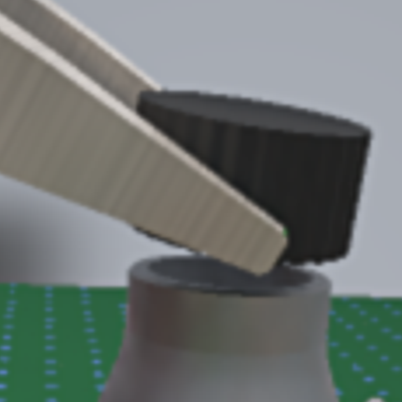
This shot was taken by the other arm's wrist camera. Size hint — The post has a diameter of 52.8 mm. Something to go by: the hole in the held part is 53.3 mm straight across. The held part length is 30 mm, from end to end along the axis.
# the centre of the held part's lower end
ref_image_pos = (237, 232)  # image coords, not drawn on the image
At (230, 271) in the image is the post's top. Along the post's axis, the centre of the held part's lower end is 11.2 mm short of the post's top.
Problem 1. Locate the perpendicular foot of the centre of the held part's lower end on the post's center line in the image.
(233, 228)

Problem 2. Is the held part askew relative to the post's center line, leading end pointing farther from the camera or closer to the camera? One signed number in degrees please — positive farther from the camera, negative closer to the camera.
5

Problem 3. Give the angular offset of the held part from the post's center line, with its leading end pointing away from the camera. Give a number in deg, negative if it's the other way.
5

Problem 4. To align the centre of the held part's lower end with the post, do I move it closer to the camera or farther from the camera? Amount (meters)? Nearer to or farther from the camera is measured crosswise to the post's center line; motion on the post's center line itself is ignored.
Hard to tell from this view: somewhere between 0.008 m closer and 0.014 m farther. A closer look or another angle would help.

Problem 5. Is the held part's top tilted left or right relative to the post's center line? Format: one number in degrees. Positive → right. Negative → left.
5

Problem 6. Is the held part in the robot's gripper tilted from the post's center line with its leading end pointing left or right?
Left

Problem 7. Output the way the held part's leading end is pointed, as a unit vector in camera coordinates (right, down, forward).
[-0.16, 0.93, 0.32]

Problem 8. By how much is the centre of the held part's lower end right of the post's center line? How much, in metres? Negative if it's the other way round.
0.001

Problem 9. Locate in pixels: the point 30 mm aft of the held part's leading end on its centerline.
(256, 112)
